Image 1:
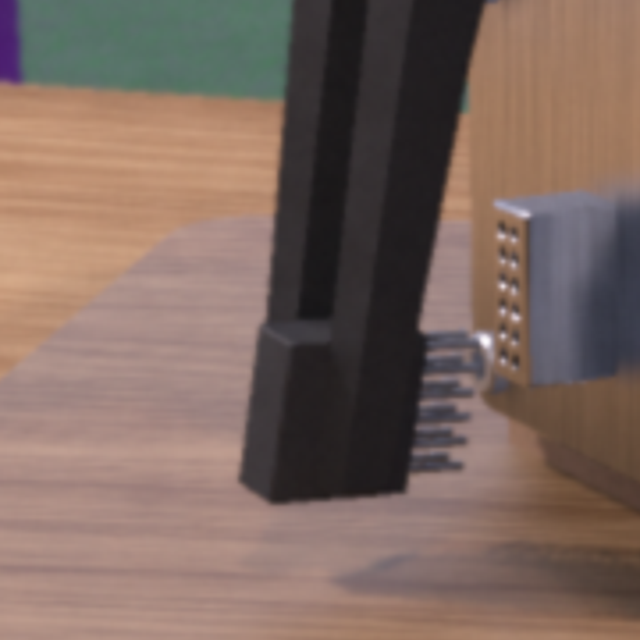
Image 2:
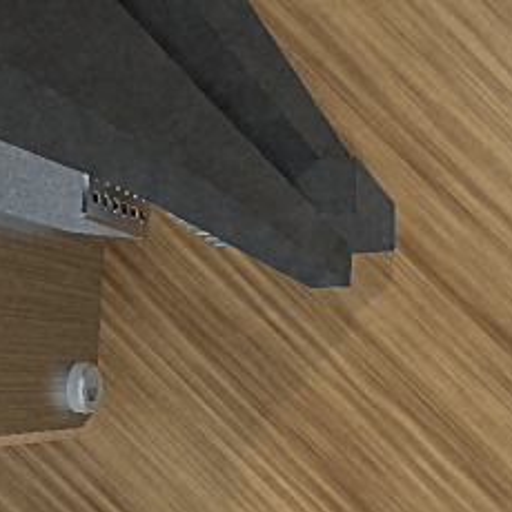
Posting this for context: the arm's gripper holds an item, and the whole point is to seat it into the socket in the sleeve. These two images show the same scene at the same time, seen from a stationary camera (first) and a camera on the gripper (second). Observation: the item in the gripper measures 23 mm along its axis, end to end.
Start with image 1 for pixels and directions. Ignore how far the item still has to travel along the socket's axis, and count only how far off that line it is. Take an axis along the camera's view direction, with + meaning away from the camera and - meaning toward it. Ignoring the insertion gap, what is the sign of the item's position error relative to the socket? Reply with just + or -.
+

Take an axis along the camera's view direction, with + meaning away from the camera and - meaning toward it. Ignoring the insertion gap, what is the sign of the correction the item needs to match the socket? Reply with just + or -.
-

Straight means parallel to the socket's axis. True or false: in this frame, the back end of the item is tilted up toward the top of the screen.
True

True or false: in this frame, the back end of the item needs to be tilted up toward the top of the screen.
False

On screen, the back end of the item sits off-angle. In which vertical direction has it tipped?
Up

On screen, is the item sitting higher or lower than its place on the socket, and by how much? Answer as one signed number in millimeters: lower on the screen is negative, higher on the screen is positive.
-9.5 mm

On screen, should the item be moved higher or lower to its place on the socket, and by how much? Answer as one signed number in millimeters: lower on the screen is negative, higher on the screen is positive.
+9.5 mm

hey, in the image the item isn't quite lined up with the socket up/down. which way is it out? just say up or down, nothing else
down

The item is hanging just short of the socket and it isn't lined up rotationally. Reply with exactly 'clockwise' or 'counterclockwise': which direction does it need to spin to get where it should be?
counterclockwise

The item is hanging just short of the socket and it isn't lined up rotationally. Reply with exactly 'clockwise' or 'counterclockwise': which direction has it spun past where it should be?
clockwise

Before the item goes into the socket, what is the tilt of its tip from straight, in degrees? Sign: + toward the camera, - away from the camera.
-9°

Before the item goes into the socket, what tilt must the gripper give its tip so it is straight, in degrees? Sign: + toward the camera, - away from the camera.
+9°

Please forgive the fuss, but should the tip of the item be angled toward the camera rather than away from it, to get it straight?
Yes
